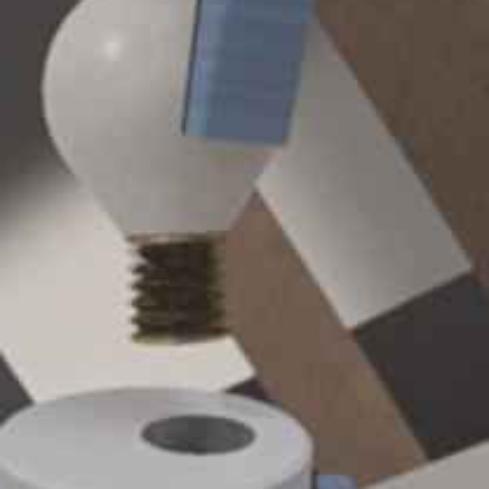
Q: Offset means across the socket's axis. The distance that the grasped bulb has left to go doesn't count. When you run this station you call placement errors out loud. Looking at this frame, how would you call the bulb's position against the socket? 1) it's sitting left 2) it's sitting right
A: 1
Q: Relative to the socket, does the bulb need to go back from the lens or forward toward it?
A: Forward toward the lens, 6 mm.
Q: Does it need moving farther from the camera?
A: No.
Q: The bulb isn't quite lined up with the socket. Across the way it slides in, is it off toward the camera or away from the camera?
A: away
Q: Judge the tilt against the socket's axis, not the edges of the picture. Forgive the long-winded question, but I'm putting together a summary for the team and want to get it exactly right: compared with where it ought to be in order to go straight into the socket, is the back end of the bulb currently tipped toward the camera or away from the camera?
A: Away
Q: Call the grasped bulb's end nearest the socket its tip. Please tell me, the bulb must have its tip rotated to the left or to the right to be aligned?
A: To the left.
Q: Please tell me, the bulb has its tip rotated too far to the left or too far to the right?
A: Too far to the right.
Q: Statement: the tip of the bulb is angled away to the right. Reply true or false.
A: true
